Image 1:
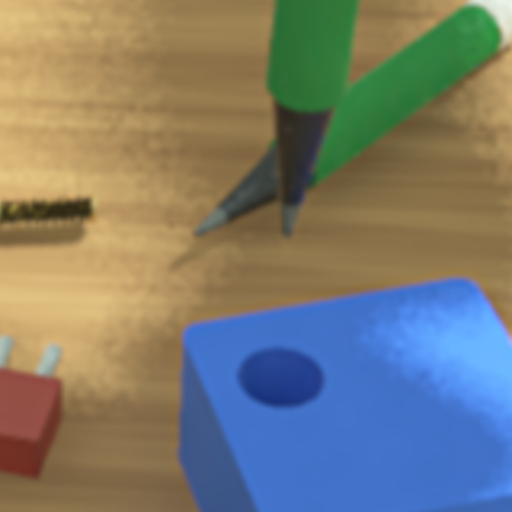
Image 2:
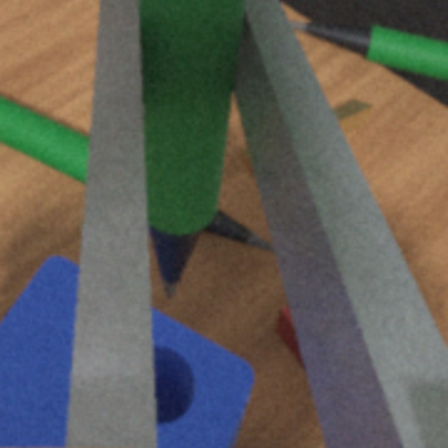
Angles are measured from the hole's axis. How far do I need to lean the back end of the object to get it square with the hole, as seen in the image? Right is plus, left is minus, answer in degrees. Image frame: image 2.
1.7°

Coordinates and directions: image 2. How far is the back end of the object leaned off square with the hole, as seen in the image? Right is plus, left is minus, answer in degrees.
-1.7°

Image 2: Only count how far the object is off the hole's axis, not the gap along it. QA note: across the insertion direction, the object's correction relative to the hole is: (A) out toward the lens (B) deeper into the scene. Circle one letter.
A

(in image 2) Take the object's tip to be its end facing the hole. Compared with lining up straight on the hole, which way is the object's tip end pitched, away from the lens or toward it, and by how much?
Away from the lens, 2.0°
